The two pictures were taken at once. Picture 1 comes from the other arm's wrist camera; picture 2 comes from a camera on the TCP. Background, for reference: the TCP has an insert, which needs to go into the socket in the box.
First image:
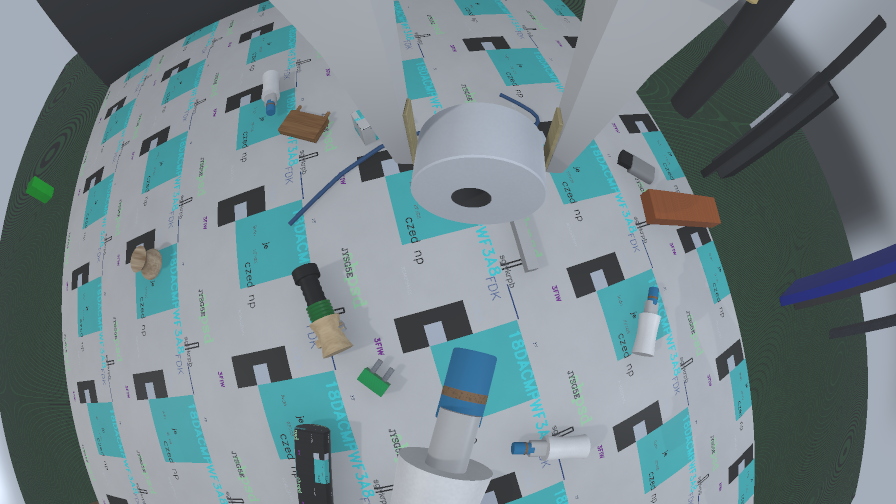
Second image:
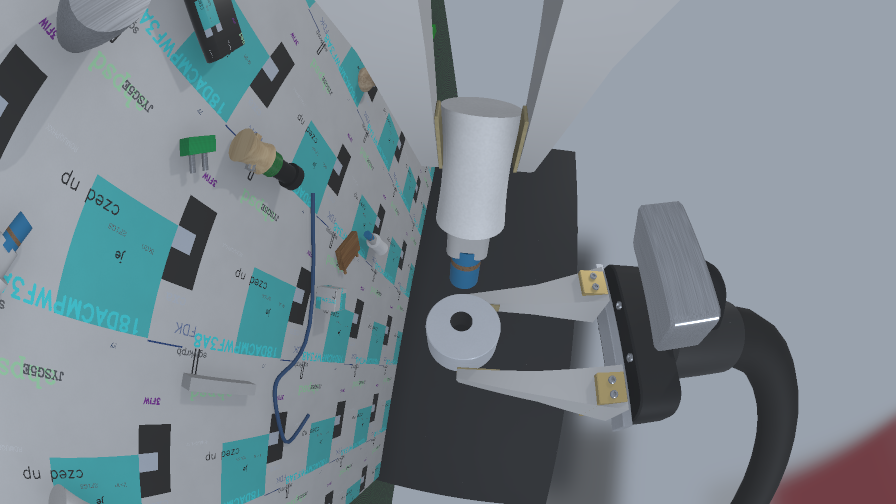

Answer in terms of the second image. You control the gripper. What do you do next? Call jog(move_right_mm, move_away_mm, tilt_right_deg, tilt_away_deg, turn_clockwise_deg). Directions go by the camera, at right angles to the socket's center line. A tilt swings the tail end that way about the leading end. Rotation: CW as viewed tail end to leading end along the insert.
jog(0.2, 3.5, -3, -10, 0)
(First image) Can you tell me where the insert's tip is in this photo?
[475, 352]
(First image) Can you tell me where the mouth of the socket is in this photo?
[471, 198]
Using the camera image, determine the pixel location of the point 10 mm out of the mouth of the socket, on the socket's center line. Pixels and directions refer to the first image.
[469, 229]
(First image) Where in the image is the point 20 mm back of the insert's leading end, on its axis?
[455, 428]
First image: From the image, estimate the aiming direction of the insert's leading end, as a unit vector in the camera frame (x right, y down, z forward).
[0.25, -0.90, 0.35]
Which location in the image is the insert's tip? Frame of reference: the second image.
[463, 279]
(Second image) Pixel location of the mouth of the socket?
[461, 321]
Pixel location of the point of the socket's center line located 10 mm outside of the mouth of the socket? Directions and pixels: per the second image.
[462, 311]
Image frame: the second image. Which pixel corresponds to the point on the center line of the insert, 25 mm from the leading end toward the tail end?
[469, 229]
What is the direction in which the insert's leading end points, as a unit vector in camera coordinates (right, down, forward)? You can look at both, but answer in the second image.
[-0.05, 0.76, 0.64]
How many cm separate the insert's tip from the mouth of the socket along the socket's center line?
4.32 cm
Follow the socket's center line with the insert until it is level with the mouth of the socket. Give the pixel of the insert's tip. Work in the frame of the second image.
[460, 327]
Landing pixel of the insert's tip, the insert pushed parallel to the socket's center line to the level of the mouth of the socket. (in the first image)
[483, 199]
